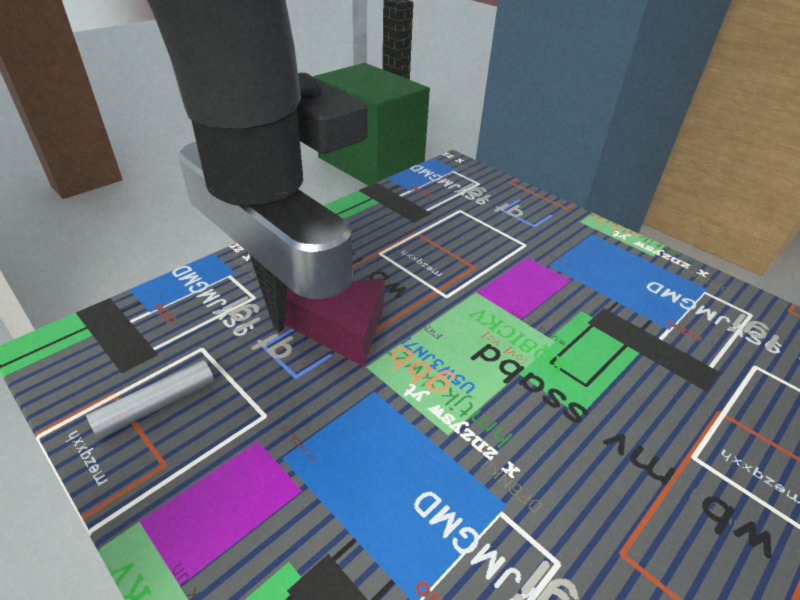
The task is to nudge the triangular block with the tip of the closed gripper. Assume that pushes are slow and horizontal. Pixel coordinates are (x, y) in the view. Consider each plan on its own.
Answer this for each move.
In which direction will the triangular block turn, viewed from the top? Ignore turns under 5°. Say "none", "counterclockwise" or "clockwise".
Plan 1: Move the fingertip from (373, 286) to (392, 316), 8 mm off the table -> clockwise
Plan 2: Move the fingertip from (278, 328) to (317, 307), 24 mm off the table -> clockwise
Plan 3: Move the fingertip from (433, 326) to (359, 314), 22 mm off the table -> none
